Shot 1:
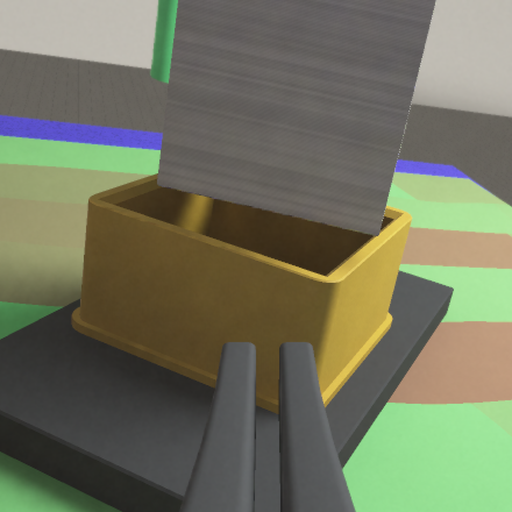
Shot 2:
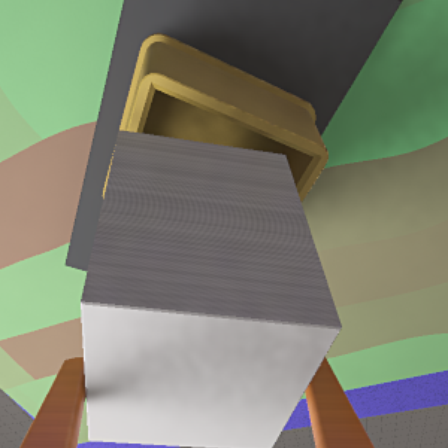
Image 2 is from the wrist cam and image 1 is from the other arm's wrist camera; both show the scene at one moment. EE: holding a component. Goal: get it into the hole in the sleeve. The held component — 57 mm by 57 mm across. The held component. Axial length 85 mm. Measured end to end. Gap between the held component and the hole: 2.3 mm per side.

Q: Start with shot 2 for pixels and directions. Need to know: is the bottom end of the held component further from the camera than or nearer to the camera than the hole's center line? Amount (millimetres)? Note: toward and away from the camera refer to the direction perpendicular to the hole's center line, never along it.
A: further, 1 mm
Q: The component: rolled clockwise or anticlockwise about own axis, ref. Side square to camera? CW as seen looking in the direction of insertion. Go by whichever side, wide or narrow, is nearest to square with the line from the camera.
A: clockwise
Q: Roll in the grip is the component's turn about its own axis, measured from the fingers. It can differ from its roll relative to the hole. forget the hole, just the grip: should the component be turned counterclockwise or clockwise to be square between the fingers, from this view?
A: counterclockwise
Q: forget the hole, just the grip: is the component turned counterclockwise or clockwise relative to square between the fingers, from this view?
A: clockwise
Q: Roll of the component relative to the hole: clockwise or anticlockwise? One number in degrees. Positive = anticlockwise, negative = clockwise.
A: 13.2
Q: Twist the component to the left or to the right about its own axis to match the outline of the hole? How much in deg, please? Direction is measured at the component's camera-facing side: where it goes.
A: right, 13.2°
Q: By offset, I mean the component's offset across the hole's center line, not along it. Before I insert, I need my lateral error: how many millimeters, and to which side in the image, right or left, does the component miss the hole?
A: 5 mm, left
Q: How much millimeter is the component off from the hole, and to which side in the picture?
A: 5 mm to the left
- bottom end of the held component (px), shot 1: (286, 182)
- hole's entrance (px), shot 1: (262, 206)
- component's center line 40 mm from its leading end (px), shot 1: (313, 36)
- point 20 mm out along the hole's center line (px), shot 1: (274, 138)
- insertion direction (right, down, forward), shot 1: [-0.17, 0.90, 0.40]
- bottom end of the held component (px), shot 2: (191, 216)
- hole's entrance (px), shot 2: (205, 202)
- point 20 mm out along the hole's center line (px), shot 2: (207, 231)
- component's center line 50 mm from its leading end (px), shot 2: (193, 304)
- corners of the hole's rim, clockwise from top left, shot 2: (155, 90), (314, 159), (240, 281), (110, 240)
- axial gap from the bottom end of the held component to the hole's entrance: 8 mm
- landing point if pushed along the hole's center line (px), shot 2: (191, 205)
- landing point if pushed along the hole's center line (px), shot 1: (281, 209)
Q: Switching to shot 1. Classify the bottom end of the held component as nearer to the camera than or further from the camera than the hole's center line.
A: further
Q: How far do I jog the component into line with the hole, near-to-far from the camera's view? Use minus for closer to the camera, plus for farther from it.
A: -1 mm
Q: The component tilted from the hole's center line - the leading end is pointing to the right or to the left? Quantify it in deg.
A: 0.0°
